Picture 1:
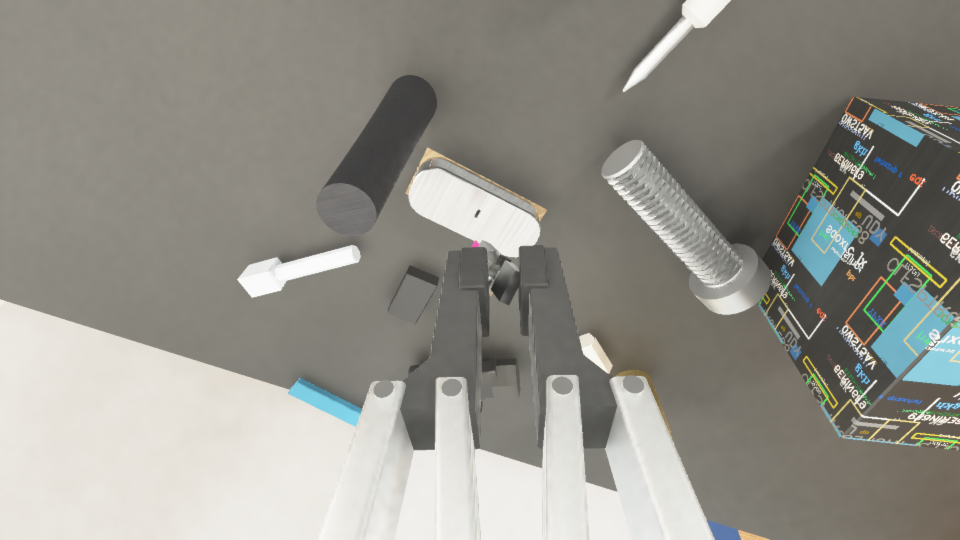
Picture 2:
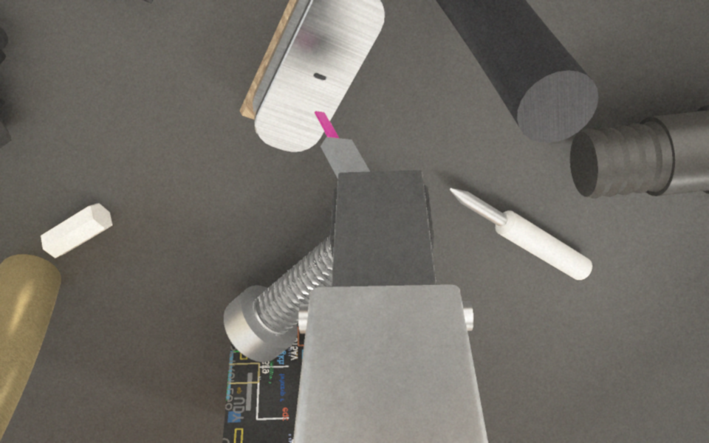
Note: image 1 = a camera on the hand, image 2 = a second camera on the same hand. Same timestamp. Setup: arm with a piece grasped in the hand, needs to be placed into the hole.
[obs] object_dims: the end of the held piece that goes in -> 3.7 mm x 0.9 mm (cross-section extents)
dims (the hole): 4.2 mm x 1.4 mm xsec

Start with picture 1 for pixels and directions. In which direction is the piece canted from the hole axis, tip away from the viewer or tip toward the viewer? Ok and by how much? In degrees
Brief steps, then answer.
Tip at [474, 244]
50 mm back along its center line: [509, 285]
If it were straight, that would be at [468, 323]
The difference has a component of 35.5 px toward the viewer
At about 2.71 px/mm, that's 35.5 / 2.71 = 13.1 mm
Its rear end leans asin(13.1 / 50) = 15° that way, so its tip points away from the viewer
Answer: 15° away
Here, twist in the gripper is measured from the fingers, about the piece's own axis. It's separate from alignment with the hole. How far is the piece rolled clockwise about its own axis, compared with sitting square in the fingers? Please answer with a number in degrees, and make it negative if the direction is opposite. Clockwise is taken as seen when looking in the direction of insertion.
29
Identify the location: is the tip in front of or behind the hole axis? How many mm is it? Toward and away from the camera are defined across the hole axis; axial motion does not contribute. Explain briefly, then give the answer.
Picture 1: tip at [474, 244], hole at [477, 213]
Picture 2: tip at [319, 112], hole at [320, 76]
Let g be the gap along the axis, d the offset away from picture 1's camera, and s the offset to the right in picture 1
s ≈ -0.5 mm
In picture 1 it looks 11.9 mm out along the axis: 0.43 g + 0.9 d = 11.9
In picture 2 it looks 9.3 mm out along the axis: 0.49 g - 0.24 d + 0.84 s = 9.3
Solving: g = 21.3 mm, d = 3.0 mm
Answer: 3.0 mm behind
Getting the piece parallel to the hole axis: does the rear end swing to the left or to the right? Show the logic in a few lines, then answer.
Tip at [474, 244]
50 mm back along its center line: [509, 285]
If it were straight, that would be at [468, 323]
The difference has a component of 37.7 px to the right
At about 3.35 px/mm, that's 37.7 / 3.35 = 11.3 mm
Its rear end leans asin(11.3 / 50) = 13° that way, so its tip points to the left
Answer: left
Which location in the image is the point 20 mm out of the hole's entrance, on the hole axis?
[476, 235]
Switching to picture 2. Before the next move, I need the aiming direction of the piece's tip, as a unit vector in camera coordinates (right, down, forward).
[-0.41, -0.77, 0.48]
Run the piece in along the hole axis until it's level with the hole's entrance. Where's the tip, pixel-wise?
[310, 75]
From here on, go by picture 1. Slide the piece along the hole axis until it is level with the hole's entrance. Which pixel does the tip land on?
[475, 220]
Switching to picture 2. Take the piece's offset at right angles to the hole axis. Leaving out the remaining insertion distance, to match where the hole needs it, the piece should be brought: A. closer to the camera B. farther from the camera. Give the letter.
B
